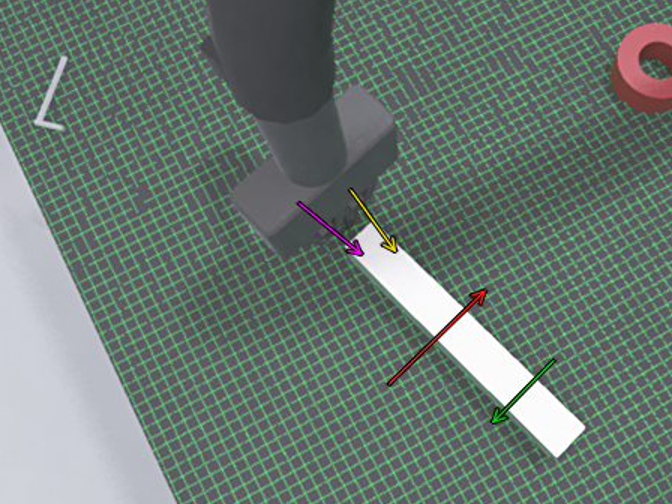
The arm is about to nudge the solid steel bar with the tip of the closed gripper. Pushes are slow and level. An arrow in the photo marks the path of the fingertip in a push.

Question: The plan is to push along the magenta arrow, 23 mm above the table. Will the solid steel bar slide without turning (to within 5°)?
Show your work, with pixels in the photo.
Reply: The push goes from (299, 203) to (360, 253).
In the photo, it goes mostly right.
The center of mass is at (460, 338).
The push's line passes through the center of mass.
Pushing right, through the center of mass, slides it with almost no turn.
Answer: Yes
